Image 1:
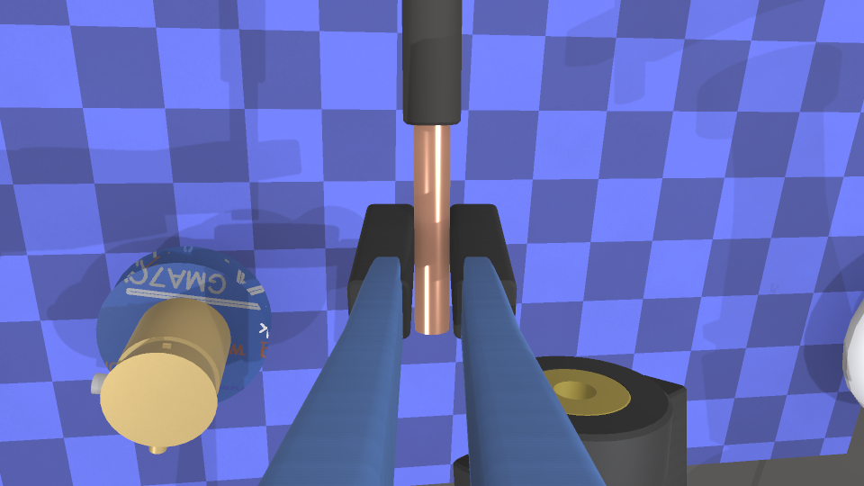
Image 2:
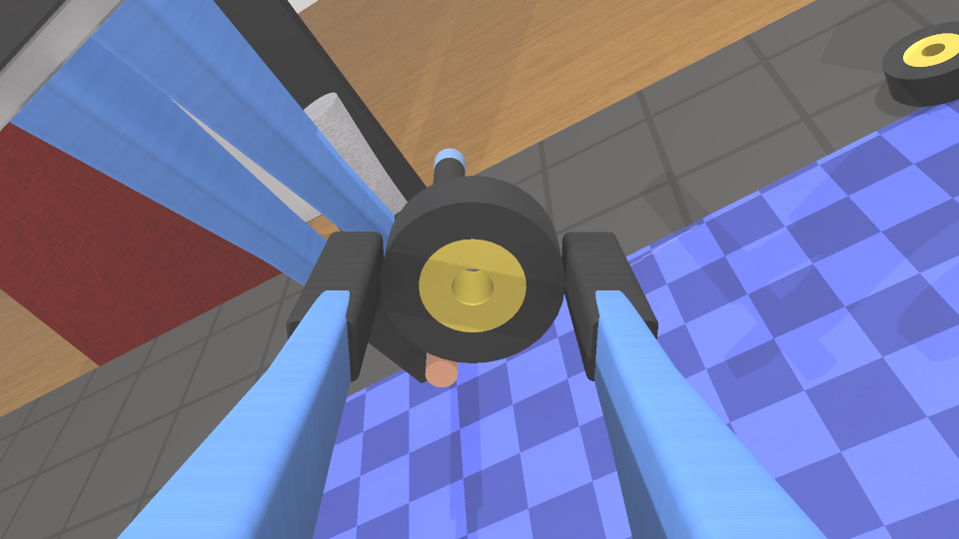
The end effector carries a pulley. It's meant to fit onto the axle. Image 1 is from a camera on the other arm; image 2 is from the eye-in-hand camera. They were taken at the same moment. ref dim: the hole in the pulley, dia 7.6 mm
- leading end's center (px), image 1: (575,390)
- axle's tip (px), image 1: (431,328)
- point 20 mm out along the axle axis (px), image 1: (431,416)
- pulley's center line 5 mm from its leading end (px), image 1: (573,415)
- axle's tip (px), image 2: (441,374)
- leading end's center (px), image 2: (473,254)
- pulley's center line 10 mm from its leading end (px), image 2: (472,279)
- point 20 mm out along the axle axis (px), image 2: (439,436)
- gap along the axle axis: 3.9 mm
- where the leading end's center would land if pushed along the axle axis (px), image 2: (472,245)
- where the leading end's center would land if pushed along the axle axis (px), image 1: (576,370)
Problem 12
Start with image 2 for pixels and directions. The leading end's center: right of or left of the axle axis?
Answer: right
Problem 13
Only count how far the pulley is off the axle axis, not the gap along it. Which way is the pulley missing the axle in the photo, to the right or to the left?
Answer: It's missing it to the right.
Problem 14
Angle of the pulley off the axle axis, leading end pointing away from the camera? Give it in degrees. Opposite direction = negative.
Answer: +1
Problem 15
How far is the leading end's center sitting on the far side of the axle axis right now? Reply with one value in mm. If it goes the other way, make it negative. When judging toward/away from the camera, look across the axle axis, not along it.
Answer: -32.0
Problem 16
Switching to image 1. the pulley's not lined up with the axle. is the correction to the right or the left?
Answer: to the left
